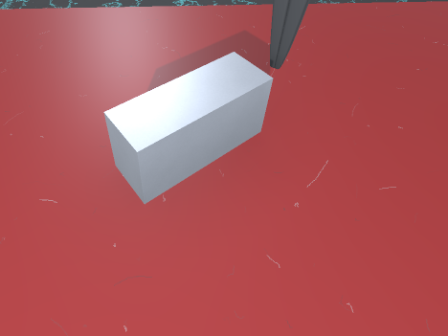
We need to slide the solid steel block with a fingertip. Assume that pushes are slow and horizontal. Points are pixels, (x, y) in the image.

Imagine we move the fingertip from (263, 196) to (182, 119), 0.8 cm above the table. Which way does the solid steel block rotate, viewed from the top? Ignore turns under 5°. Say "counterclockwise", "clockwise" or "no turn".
counterclockwise
